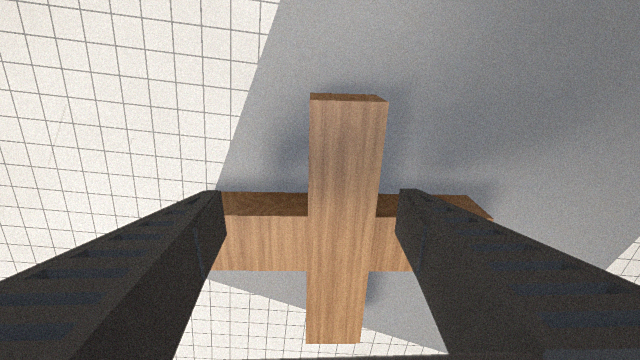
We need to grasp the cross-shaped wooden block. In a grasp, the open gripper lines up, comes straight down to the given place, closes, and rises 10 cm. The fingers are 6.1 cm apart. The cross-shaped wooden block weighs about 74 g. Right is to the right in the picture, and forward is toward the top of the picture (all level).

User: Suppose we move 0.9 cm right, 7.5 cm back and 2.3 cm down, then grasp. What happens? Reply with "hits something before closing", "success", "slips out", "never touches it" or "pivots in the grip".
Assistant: success
